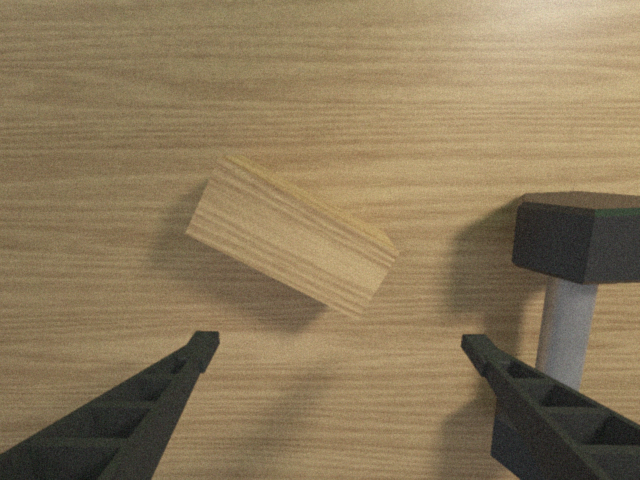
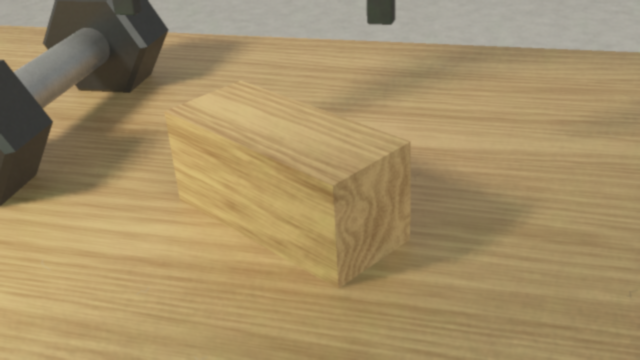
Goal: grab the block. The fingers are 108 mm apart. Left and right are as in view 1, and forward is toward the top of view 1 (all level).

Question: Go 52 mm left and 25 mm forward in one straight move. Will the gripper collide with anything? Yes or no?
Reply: No
